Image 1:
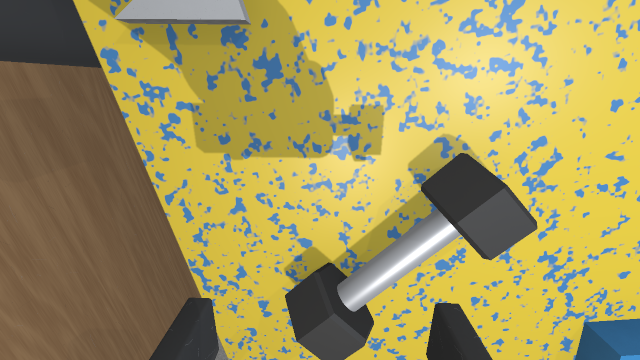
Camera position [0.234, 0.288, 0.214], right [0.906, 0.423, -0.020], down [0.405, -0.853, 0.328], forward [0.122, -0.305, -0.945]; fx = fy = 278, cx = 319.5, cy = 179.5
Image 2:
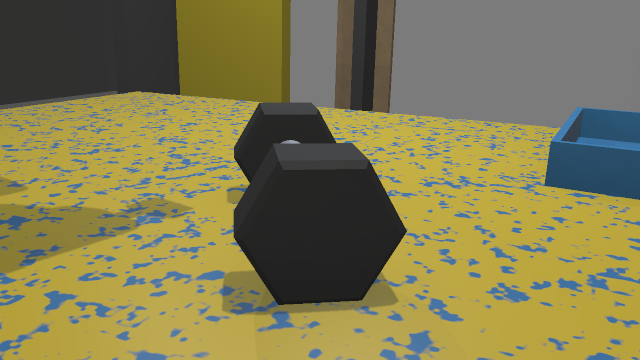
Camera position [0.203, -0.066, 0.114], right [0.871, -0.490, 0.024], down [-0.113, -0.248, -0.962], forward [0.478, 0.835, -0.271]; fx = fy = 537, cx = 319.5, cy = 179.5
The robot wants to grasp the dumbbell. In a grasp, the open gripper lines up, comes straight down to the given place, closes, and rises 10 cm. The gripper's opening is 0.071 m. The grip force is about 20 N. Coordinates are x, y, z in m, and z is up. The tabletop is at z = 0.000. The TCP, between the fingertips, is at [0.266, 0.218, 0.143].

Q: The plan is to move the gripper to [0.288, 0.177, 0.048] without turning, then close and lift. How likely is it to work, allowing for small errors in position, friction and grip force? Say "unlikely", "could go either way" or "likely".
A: unlikely

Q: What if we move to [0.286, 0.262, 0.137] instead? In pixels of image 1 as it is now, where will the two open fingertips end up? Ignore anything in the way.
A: [325, 233] and [555, 237]

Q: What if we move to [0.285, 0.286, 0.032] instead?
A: [340, 121] and [451, 122]

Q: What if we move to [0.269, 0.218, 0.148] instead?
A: [220, 340] and [444, 345]

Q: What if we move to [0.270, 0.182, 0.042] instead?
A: [257, 246] and [356, 248]

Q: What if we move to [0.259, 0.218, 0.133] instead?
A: [208, 295] and [403, 299]
